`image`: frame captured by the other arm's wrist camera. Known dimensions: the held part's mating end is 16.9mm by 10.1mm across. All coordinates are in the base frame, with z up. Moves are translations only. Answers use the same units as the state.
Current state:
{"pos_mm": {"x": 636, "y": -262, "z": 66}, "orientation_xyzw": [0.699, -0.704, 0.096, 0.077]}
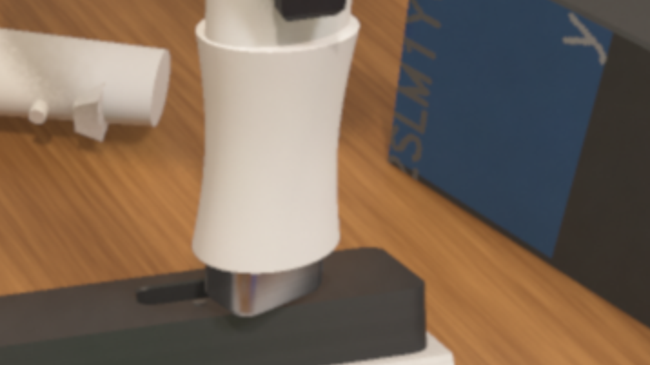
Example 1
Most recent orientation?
[0.699, -0.704, 0.096, 0.077]
